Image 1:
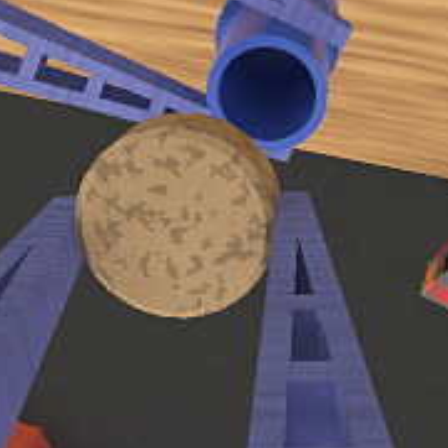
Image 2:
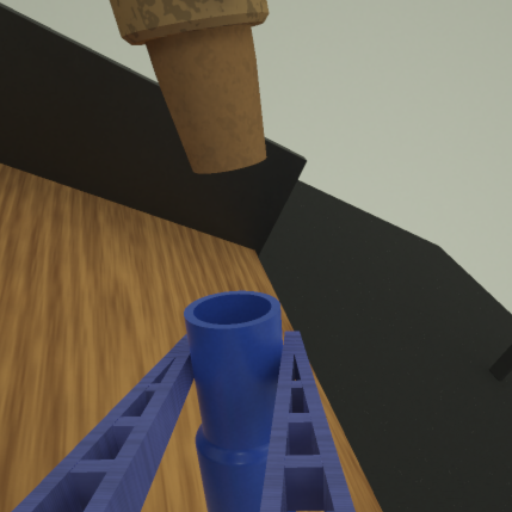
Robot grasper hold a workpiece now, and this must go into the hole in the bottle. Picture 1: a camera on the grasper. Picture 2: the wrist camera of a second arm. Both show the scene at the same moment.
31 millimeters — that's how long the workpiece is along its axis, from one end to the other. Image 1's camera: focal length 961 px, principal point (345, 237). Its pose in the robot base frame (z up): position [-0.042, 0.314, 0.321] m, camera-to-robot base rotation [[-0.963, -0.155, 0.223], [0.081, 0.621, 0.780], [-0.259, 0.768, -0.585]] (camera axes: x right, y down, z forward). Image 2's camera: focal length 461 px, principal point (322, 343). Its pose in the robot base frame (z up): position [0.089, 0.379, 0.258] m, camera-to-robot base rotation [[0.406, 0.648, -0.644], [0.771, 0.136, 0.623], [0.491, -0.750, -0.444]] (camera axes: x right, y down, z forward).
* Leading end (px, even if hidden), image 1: (212, 165)
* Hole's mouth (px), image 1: (267, 95)
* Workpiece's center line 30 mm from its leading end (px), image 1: (174, 225)
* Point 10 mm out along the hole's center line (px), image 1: (263, 114)
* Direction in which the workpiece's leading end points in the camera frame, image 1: [0.01, -0.30, 0.95]
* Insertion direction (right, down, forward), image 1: [-0.01, -0.45, 0.89]
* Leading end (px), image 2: (229, 163)
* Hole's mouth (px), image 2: (232, 308)
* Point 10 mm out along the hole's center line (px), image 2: (227, 263)
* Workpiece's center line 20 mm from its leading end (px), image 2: (197, 28)
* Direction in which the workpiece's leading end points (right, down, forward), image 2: [0.15, 0.83, 0.54]
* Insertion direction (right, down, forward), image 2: [0.01, 0.89, 0.46]
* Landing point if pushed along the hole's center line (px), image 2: (245, 317)
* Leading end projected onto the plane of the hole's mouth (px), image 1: (231, 99)
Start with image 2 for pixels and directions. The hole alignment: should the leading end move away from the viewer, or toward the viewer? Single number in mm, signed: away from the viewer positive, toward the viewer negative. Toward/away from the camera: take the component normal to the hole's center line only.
5.6
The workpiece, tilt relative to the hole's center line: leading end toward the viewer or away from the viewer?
Away
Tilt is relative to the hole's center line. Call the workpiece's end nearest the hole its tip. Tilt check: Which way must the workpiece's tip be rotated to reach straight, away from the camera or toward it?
The tip must be rotated 4° toward the camera.
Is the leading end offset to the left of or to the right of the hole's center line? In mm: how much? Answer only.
Right, 2.4 mm
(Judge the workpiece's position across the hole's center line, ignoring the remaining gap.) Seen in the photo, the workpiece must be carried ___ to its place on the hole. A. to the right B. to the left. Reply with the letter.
B
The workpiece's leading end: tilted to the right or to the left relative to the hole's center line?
Right
